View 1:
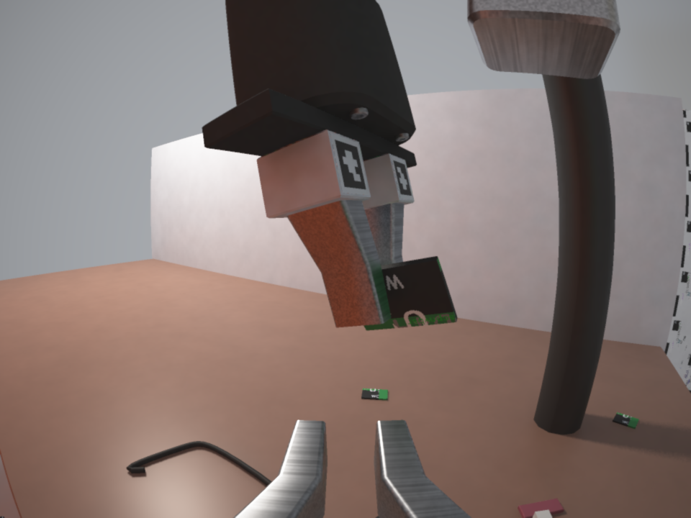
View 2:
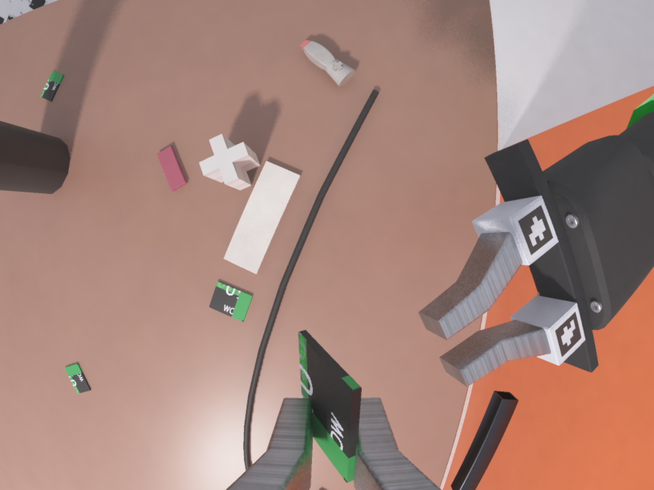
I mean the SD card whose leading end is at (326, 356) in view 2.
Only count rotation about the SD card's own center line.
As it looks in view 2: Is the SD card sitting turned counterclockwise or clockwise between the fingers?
Counterclockwise
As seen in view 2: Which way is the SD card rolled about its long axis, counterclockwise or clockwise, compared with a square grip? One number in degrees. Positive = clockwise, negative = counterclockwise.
-29
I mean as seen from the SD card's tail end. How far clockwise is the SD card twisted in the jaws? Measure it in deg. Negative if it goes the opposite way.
29
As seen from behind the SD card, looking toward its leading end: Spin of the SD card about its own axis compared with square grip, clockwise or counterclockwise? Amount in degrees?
Clockwise, 29°
